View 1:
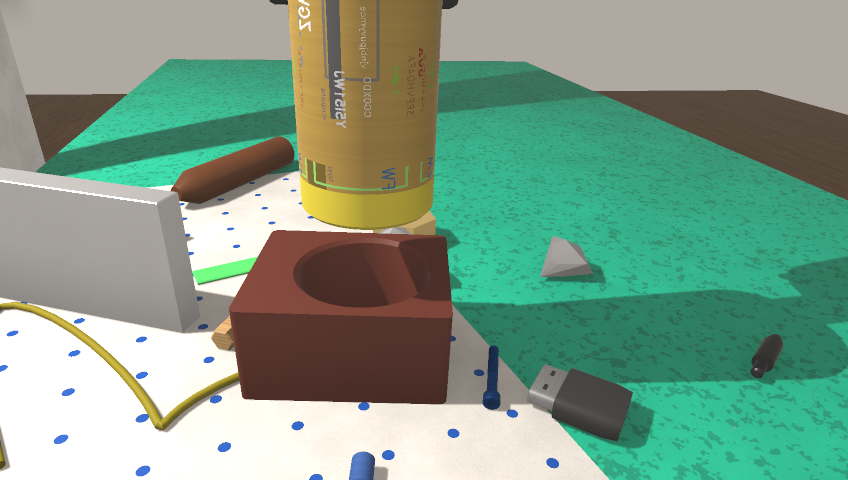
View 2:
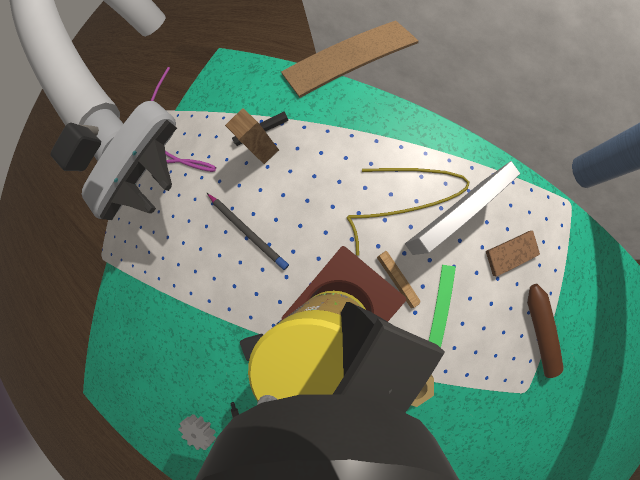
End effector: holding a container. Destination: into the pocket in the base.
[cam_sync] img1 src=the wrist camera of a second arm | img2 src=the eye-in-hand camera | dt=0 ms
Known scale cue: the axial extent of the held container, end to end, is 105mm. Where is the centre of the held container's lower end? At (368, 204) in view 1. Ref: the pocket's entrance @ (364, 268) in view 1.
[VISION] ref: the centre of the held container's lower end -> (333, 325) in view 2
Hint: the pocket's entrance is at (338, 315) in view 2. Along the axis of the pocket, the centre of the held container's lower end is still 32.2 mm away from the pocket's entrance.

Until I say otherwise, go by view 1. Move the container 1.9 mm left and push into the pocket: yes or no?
Yes. It's already straight, so go ahead.
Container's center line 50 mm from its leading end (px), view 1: (366, 87)
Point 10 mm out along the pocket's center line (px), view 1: (364, 249)
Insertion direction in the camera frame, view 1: [-0.04, 0.89, 0.46]
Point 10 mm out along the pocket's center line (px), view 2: (337, 317)
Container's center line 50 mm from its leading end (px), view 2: (326, 344)
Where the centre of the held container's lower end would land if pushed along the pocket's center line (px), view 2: (337, 317)
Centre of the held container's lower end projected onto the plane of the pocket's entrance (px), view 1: (368, 268)
